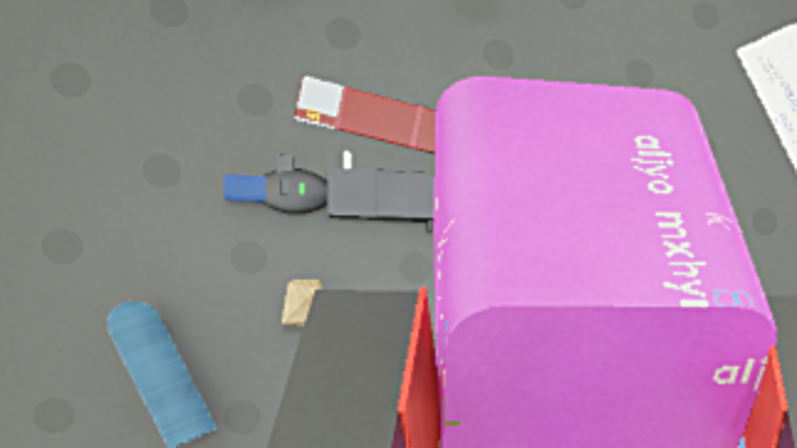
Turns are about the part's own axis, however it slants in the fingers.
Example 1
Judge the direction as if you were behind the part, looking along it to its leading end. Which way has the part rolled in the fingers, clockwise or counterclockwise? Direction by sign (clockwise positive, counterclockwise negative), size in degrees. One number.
6.3

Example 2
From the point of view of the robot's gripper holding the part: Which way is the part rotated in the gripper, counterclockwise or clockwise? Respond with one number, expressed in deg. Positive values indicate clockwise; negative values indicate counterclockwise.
6.3

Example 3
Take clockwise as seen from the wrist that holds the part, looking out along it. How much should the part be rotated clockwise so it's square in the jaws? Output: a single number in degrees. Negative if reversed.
-6.3

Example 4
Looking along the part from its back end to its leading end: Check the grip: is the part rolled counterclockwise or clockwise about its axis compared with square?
Clockwise
